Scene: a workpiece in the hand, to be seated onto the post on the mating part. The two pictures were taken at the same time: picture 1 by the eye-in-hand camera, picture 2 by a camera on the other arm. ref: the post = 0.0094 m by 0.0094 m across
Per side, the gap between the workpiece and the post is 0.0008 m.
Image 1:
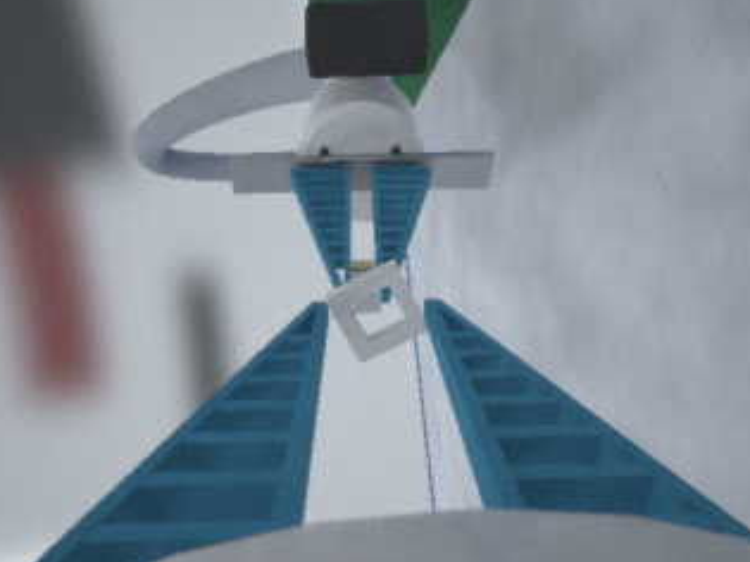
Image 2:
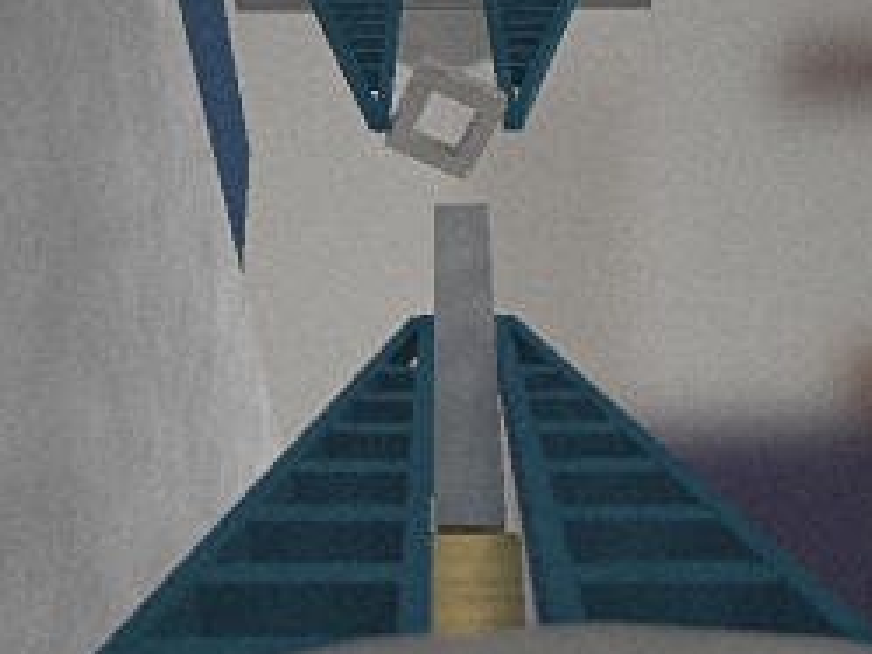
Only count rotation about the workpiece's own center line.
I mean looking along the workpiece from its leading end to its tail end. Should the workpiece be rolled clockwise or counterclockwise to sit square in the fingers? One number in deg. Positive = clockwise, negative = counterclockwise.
-26

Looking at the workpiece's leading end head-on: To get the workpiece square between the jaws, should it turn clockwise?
no
